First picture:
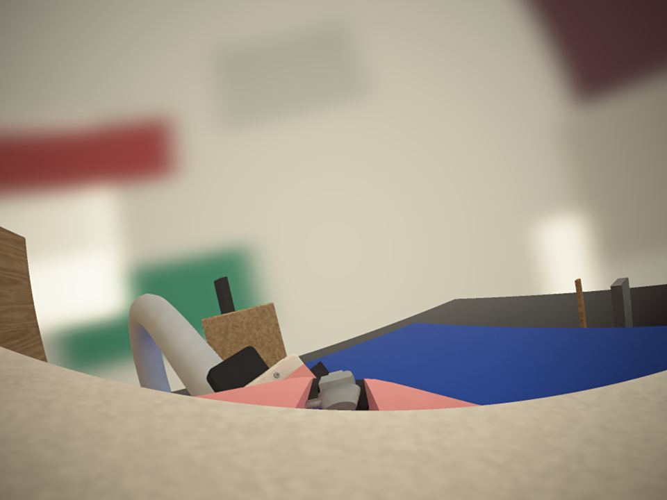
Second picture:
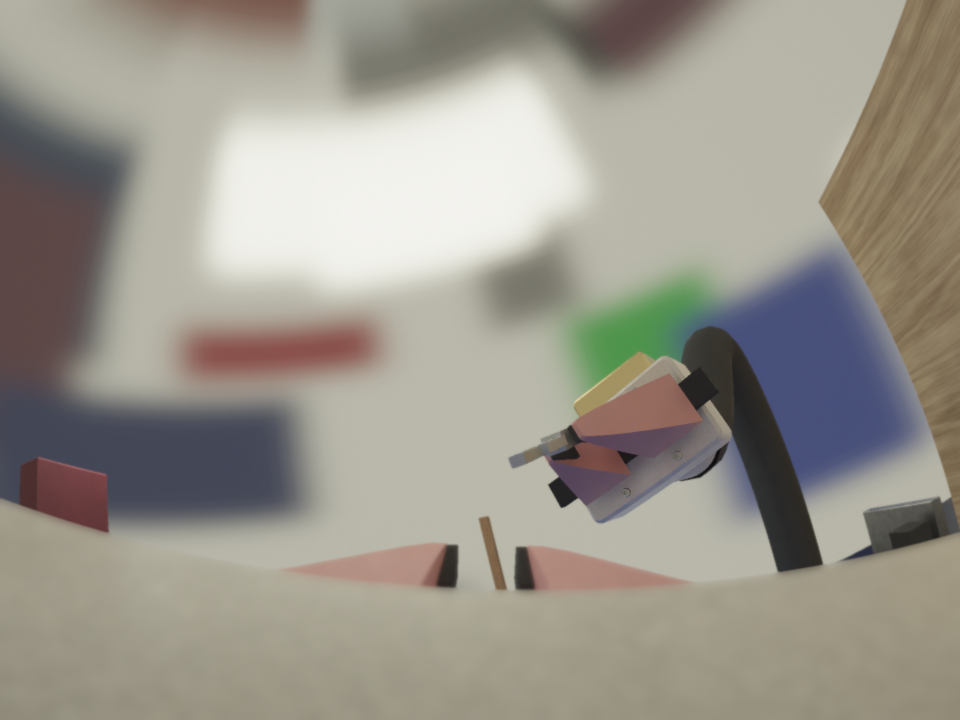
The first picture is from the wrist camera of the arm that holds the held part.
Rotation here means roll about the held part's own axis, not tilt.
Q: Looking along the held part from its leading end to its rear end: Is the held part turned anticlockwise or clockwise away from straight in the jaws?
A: clockwise
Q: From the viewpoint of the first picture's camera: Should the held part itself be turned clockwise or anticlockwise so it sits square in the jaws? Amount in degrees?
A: clockwise, 15 degrees
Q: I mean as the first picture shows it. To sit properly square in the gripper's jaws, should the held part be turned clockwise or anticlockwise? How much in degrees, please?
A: clockwise, 15 degrees
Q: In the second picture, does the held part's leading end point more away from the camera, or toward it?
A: toward
